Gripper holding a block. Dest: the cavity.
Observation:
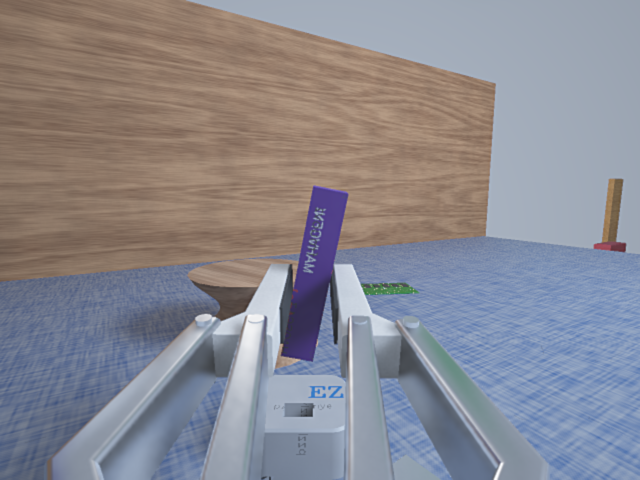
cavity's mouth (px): x=298, y=409
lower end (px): x=297, y=353
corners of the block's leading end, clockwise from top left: x=283, y=344, x=313, y=349, x=312, y=362, x=280, y=356
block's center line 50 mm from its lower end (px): x=318, y=248
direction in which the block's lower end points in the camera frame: [-0.19, 0.96, 0.20]
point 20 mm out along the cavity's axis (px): x=298, y=373
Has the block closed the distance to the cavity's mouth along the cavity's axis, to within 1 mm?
no
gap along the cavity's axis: 38 mm
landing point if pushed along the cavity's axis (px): x=297, y=428
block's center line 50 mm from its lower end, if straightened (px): x=296, y=245
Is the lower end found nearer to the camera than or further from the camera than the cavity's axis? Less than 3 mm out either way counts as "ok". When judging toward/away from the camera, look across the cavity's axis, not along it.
nearer
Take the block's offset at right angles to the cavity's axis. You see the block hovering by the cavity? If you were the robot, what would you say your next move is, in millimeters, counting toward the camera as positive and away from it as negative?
-14 mm
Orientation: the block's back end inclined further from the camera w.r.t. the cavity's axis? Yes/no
no
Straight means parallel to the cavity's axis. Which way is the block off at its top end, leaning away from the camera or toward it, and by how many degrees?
Toward the camera, 5°
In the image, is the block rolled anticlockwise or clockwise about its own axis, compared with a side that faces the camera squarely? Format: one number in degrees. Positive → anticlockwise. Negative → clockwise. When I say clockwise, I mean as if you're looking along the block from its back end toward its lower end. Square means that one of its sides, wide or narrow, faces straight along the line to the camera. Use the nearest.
2
